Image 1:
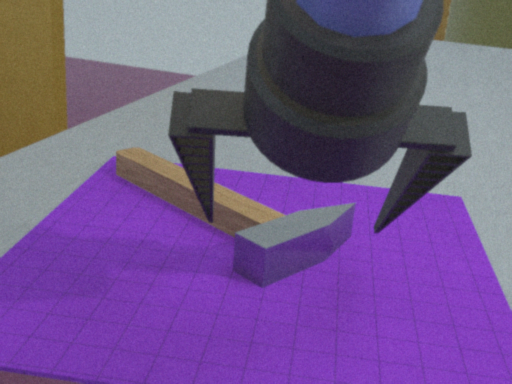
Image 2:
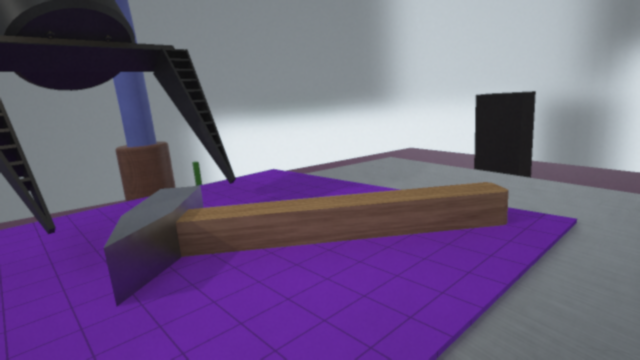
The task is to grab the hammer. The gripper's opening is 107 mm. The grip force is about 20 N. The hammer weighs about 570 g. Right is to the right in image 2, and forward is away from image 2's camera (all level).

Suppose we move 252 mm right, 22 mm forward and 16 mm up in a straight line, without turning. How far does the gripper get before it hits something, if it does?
All the way
